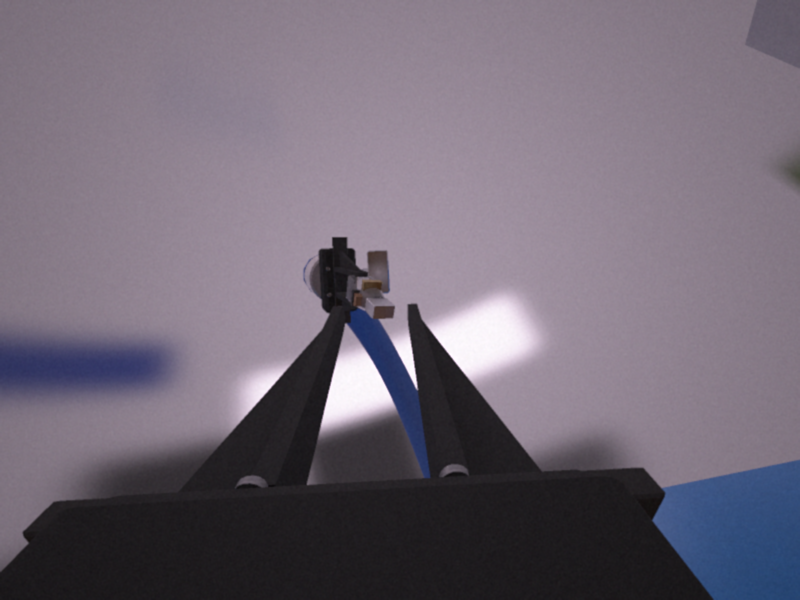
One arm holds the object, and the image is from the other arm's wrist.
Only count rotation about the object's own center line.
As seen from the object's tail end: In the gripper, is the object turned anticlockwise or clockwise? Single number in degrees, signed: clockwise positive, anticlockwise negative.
-4.9
